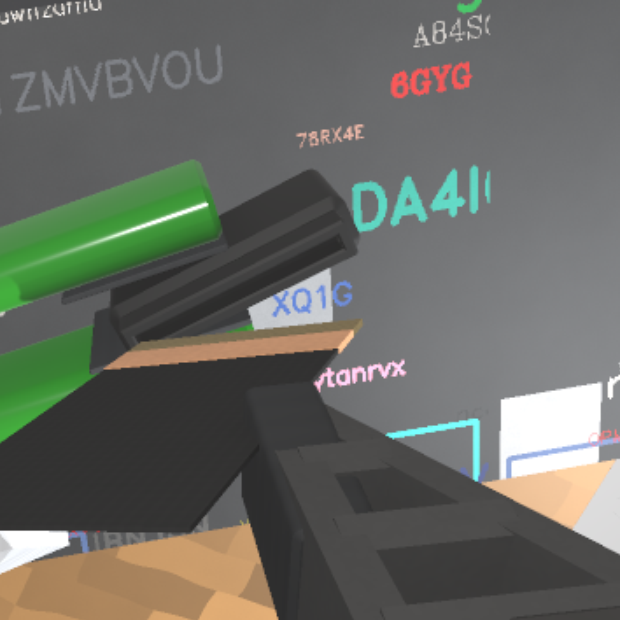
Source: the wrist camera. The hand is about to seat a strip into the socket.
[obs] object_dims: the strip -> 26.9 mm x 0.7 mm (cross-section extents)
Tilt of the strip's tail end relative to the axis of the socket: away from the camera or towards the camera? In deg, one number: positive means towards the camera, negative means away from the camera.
11
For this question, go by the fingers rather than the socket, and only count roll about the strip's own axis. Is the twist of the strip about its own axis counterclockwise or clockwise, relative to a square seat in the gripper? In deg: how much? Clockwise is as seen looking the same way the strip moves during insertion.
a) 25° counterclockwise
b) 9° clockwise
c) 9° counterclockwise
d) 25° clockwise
c
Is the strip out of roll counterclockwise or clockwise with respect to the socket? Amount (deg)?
clockwise, 13°
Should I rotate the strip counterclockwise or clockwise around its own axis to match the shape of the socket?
counterclockwise
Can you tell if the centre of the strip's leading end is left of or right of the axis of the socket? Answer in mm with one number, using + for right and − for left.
-0.4
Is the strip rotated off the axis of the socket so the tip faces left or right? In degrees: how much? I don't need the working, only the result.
right, 24°
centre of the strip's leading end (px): (245, 333)
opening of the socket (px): (236, 294)
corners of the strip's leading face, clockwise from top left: (144, 341), (358, 318), (359, 325), (145, 347)
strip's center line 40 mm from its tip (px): (74, 482)
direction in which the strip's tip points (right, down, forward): [0.47, -0.34, 0.82]
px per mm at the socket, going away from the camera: 7.5
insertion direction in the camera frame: [0.03, -0.42, 0.91]
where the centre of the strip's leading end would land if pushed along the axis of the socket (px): (234, 298)
